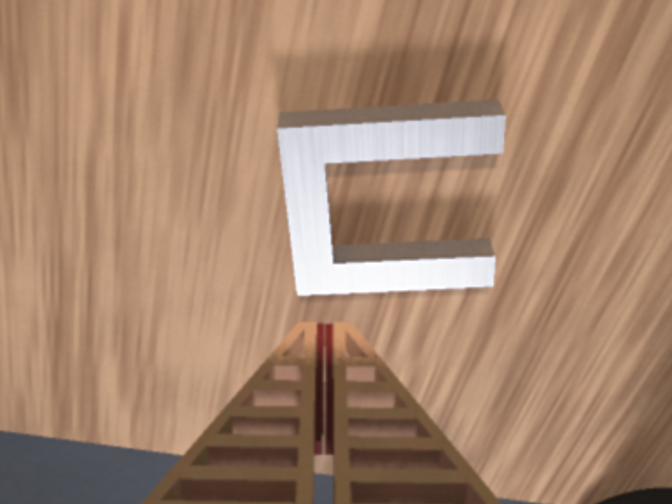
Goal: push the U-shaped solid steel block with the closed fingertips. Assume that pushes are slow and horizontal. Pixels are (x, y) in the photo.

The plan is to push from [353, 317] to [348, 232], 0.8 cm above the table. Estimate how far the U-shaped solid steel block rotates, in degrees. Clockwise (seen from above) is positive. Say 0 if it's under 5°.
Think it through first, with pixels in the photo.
In the photo, it goes mostly up.
The center of mass is at [372, 204].
The push's line passes left of the center of mass.
Pushing up, left of the center of mass, turns it clockwise.
Answer: 8
